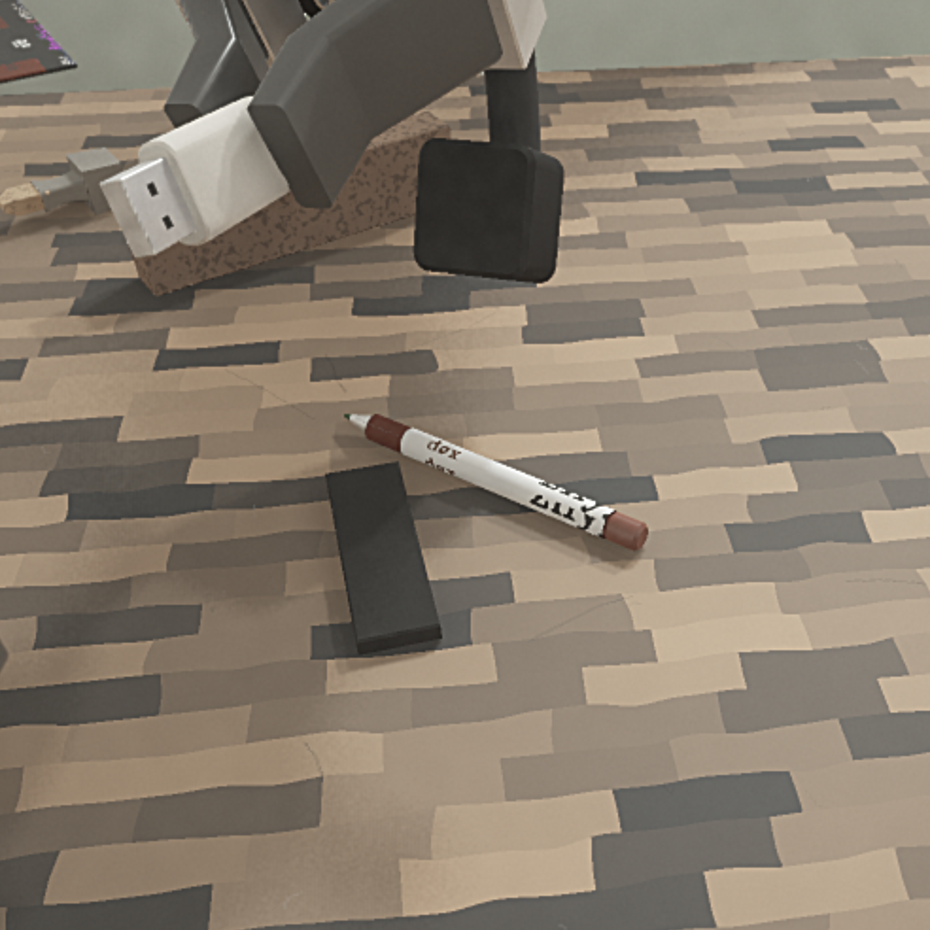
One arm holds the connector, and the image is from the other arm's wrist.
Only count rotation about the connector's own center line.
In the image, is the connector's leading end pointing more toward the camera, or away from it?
Toward
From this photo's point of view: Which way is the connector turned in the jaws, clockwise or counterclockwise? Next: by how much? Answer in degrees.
11° counterclockwise
